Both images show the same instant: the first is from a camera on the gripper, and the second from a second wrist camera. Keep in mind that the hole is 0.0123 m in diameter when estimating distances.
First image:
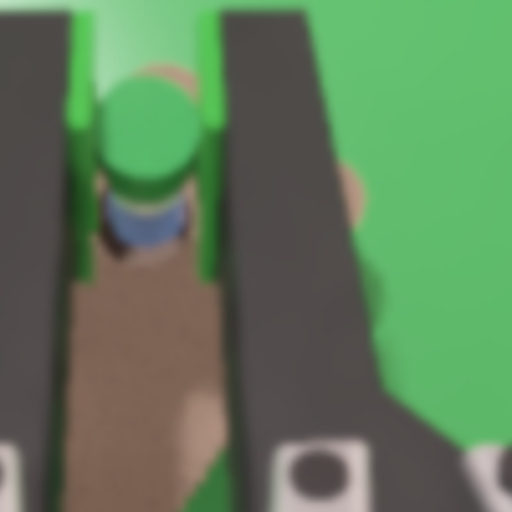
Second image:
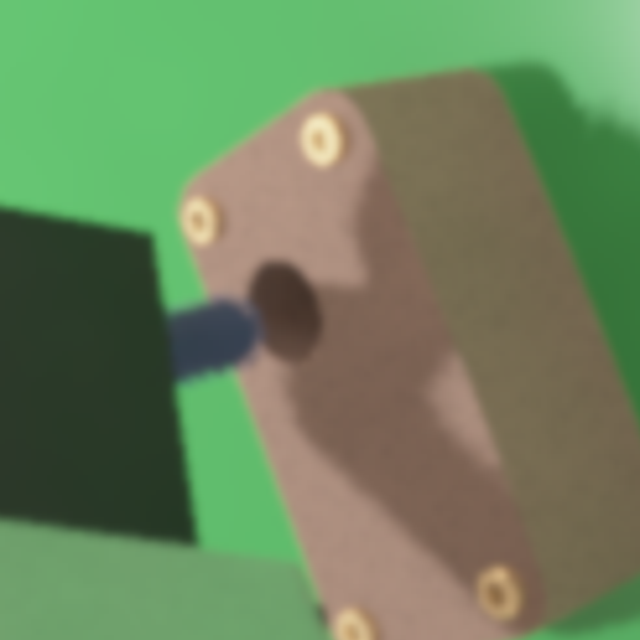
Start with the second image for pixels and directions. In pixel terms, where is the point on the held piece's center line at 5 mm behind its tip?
(205, 338)
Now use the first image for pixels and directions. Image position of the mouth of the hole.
(142, 218)
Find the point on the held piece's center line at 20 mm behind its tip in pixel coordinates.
(146, 167)
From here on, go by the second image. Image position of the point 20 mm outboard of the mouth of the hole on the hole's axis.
(144, 349)
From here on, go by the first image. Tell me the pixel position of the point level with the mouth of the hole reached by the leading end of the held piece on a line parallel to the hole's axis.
(147, 228)
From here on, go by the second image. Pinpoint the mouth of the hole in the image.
(281, 312)
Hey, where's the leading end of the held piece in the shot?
(240, 329)
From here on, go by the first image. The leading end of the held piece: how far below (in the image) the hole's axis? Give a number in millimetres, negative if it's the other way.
1.4
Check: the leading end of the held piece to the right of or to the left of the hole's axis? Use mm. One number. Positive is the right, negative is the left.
0.6
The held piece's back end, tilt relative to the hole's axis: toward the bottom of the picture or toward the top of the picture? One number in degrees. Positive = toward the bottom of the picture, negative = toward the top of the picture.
0.0
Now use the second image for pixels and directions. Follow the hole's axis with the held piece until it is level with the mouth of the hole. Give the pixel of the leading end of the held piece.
(290, 315)
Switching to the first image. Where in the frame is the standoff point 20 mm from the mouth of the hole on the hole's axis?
(141, 174)
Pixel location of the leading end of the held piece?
(147, 213)
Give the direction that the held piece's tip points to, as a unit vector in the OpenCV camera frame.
[0.00, 0.43, 0.91]
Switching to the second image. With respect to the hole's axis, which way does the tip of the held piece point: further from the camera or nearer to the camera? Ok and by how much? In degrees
0.1° nearer
